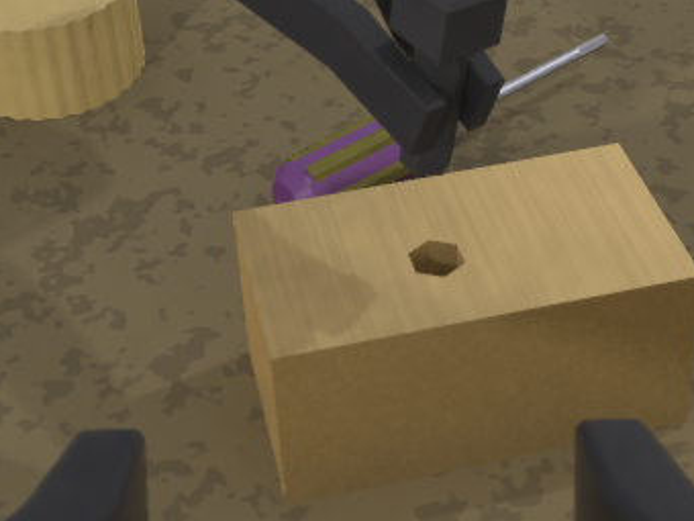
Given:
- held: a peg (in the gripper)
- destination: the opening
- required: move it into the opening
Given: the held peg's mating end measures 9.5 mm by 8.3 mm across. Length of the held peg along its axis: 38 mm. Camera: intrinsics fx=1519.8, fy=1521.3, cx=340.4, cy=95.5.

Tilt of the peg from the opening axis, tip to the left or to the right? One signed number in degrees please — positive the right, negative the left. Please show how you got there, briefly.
Tip at (425, 161)
30 mm back along its center line: (446, 20)
If it were straight, that would be at (421, 18)
The difference has a component of 25.2 px to the right
At about 5.98 px/mm, that's 25.2 / 5.98 = 4.2 mm
Its back end leans asin(4.2 / 30) = 8° that way, so its tip points to the left
Final answer: -8
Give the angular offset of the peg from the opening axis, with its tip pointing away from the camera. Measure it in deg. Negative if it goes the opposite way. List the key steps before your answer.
If it were straight, the peg would be seen about 53° from end-on
It's seen about 53° from end-on
Its back end leans 53 - 53 = 0°
Final answer: 0
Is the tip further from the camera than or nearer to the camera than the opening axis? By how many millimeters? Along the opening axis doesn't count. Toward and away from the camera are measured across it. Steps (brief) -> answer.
Tip at (425, 161), opening at (436, 258)
Gap along the axis ≈ 22.1 mm
Pushed straight in, it lands at (427, 255)
Its miss has a component of 2.8 px further from the camera
Scale that way ≈ 3.51 px/mm
Offset = 2.8 / 3.51 = 0.8 mm
Final answer: further, 0.8 mm
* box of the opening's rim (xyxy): [409, 240, 464, 276]
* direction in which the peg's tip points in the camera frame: [-0.09, 0.81, 0.58]
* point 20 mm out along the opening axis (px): (434, 173)
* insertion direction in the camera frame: [0.05, 0.82, 0.57]
